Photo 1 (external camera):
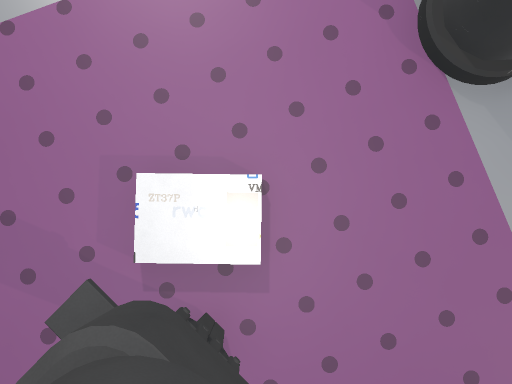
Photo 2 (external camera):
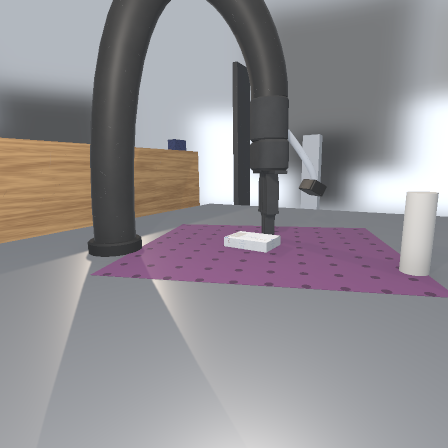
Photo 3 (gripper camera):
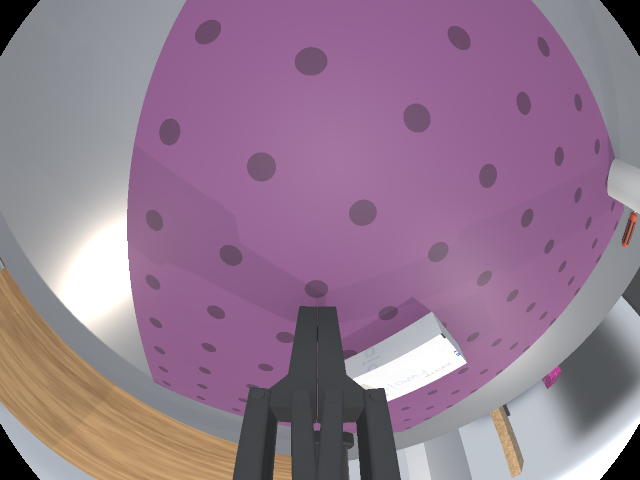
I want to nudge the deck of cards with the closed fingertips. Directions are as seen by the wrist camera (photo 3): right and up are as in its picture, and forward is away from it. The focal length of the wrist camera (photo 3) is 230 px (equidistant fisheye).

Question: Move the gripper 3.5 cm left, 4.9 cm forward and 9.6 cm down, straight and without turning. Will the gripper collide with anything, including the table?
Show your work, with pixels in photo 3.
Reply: Path of the gripper's tip: (317, 320) to (277, 399)
Height above the table: 0.5 cm to 0.7 cm
Nothing is in the way.
Answer: No
